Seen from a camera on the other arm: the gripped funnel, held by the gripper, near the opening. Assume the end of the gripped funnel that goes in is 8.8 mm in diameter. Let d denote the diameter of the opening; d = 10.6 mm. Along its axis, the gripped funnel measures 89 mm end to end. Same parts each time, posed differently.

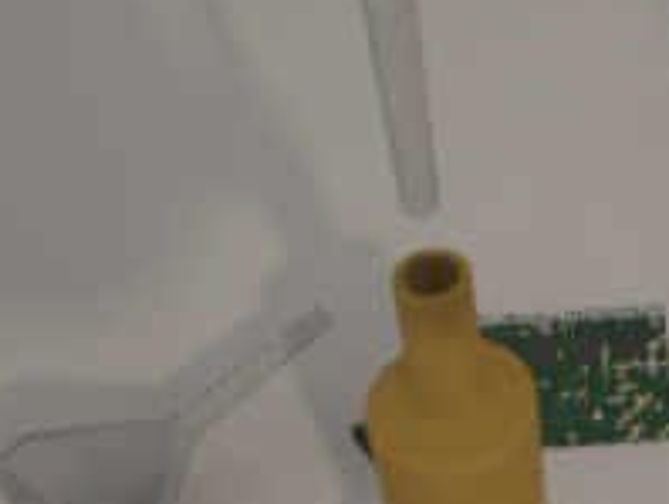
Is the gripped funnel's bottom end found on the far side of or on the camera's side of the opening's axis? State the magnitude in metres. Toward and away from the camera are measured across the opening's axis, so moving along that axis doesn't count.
0.0000 m

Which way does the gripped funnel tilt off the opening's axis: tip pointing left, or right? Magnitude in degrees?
0°

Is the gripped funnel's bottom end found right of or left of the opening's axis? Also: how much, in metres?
0.0000 m

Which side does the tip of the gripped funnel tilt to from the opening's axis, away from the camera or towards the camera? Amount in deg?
0°

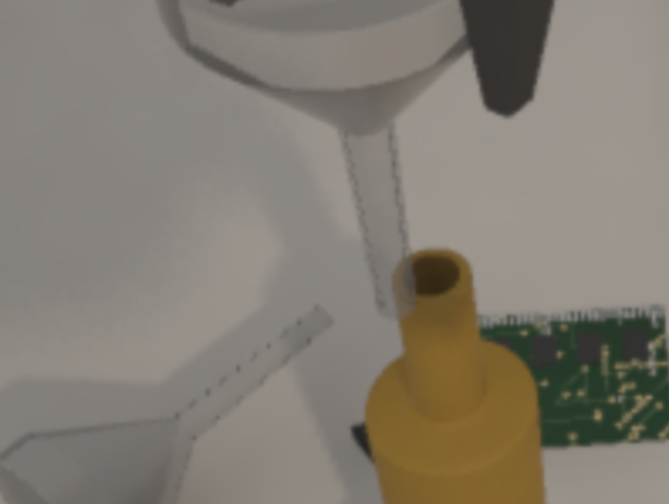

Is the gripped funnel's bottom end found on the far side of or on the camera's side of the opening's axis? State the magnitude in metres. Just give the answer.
0.0066 m to the camera's side

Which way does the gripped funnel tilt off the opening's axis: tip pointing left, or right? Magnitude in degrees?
1° left

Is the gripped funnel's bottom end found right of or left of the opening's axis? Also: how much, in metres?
0.0071 m left

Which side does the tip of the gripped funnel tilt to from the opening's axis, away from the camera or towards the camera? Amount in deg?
5° away

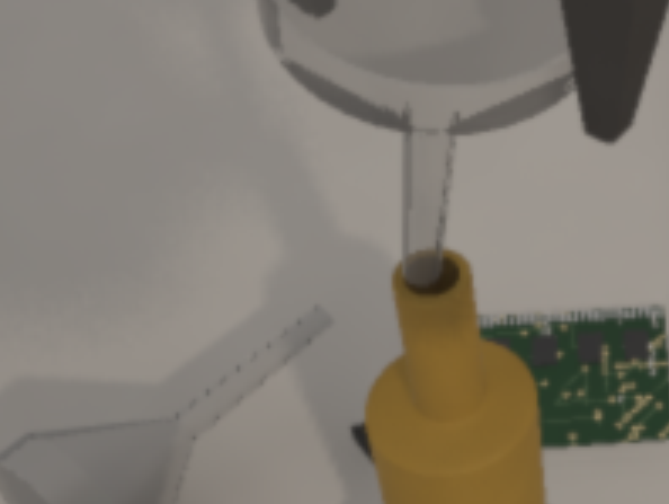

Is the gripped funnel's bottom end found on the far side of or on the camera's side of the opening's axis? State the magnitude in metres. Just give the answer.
0.0010 m to the far side

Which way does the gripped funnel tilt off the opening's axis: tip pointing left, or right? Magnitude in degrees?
6° left

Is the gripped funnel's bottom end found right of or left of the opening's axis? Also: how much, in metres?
0.0017 m left

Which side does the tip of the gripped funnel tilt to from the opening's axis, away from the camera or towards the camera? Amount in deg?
14° away

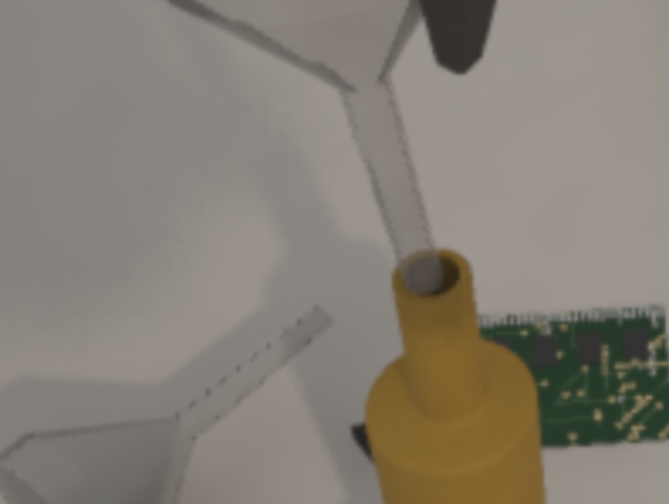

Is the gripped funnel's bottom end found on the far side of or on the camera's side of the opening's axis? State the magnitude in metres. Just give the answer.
0.0013 m to the camera's side

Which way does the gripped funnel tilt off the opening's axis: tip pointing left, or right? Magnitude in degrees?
5° right

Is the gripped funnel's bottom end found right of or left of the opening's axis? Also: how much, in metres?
0.0015 m left

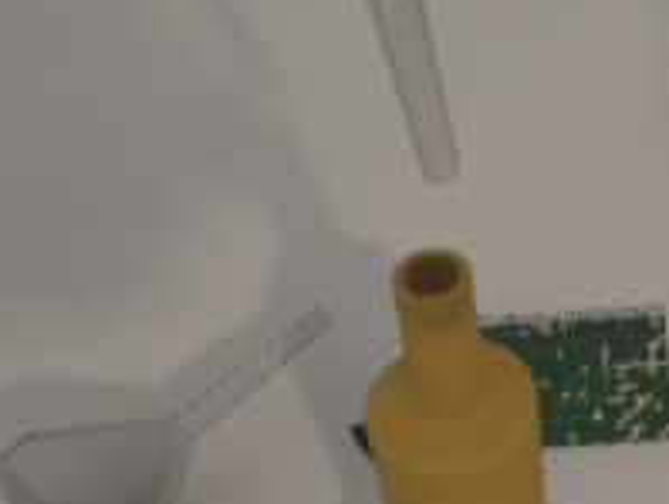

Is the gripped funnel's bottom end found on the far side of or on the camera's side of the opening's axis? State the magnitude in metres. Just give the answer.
0.0072 m to the far side

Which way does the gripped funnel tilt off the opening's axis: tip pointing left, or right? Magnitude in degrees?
5° right

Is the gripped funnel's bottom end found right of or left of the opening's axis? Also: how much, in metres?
0.0046 m right

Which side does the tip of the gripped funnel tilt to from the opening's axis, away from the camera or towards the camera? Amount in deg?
5° away

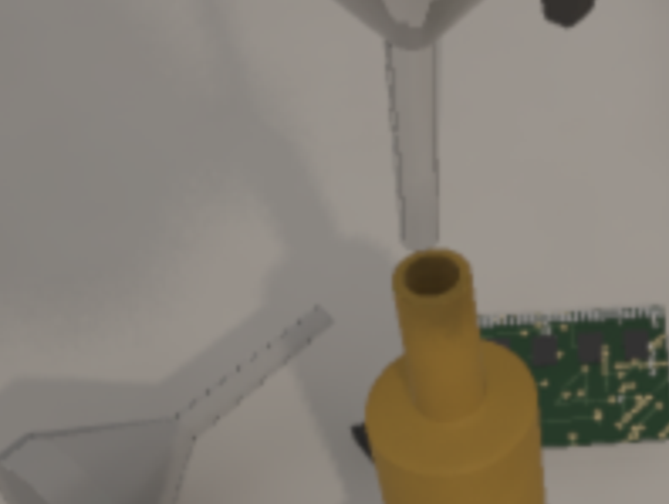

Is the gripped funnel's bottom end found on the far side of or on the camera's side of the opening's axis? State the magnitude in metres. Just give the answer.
0.0008 m to the camera's side

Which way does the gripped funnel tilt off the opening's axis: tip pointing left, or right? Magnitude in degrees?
4° left

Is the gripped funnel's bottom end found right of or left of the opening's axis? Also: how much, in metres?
0.0011 m left

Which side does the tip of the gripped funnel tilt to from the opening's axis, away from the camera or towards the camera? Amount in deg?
5° away

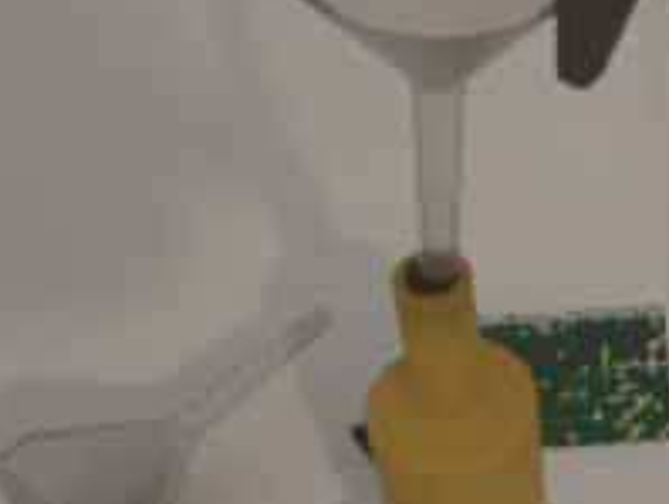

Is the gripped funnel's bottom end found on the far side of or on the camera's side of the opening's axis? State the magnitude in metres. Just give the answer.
0.0006 m to the far side

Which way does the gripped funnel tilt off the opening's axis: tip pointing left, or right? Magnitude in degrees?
5° left

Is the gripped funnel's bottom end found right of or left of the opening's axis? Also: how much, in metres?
0.0016 m right

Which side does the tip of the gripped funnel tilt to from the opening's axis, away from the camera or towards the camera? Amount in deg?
5° away

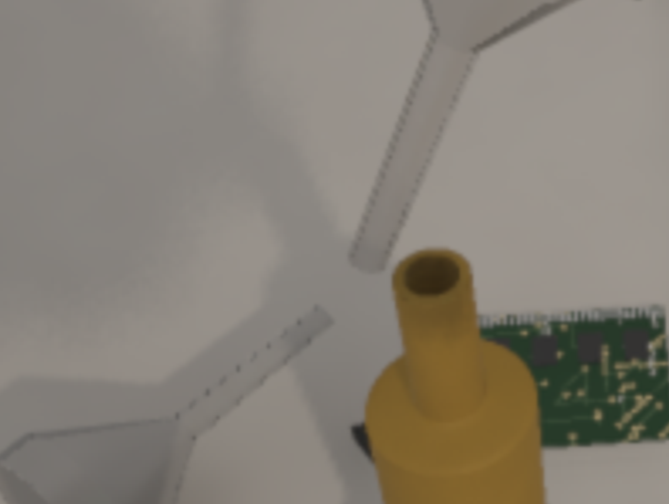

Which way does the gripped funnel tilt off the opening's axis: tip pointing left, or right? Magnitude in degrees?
26° left

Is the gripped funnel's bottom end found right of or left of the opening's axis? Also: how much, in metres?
0.0111 m left

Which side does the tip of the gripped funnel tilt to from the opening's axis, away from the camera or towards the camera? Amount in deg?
5° towards
